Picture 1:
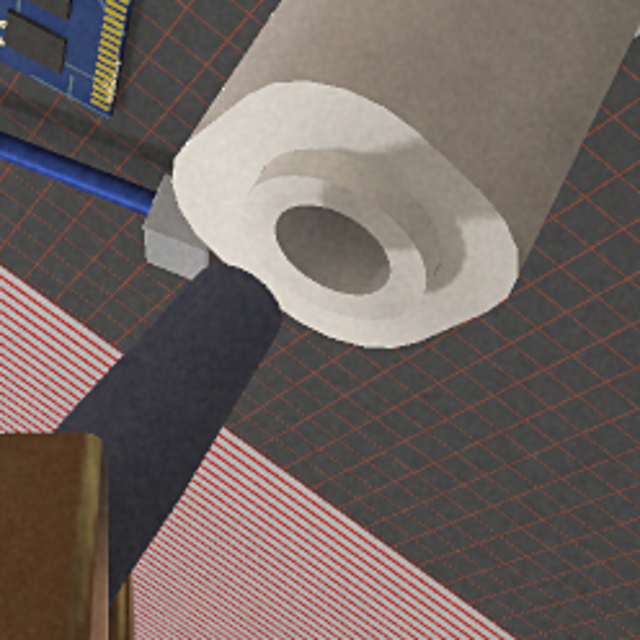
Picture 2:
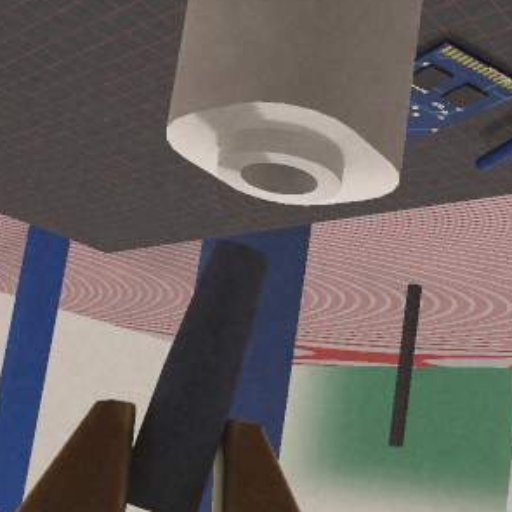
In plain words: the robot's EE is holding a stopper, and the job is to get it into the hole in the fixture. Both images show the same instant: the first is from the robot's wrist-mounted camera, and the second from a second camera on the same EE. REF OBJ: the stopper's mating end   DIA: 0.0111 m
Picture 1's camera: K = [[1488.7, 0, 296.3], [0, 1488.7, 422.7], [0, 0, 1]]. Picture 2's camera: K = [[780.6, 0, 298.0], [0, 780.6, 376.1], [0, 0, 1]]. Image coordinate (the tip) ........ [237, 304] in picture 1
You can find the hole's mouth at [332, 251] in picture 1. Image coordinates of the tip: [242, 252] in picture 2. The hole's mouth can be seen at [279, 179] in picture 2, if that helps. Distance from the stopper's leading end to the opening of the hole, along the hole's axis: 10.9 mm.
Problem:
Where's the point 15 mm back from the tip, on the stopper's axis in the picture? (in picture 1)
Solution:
[153, 417]

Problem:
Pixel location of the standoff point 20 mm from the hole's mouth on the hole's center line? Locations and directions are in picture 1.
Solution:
[236, 418]

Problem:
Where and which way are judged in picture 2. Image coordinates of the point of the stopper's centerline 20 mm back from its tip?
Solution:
[199, 378]

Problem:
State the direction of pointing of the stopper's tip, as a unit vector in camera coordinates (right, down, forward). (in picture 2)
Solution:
[0.30, -0.94, 0.17]

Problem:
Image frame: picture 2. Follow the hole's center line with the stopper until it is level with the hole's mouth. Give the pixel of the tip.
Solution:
[253, 183]

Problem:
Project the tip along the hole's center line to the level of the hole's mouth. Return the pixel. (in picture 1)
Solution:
[290, 216]

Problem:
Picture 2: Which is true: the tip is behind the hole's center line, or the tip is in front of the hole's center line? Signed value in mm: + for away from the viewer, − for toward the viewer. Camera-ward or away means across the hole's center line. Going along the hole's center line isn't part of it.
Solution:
3

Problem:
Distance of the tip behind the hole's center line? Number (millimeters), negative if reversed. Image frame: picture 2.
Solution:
3

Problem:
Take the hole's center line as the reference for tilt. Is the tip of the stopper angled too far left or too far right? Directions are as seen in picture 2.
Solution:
Too far right

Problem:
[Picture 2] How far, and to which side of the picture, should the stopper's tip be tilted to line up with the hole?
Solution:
10° to the left

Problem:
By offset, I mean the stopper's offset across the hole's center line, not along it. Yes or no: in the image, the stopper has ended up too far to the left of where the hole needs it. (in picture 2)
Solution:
Yes

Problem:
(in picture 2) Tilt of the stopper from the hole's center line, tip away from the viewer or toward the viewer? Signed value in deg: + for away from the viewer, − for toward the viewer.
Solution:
1

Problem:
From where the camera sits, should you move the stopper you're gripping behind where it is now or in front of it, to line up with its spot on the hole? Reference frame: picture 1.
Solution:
Behind

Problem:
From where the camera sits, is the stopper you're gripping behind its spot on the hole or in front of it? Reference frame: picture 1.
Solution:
In front

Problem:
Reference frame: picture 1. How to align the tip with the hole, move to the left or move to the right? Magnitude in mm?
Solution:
5 mm right

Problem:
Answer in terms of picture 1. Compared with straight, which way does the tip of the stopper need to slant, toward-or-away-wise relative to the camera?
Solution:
Toward the camera
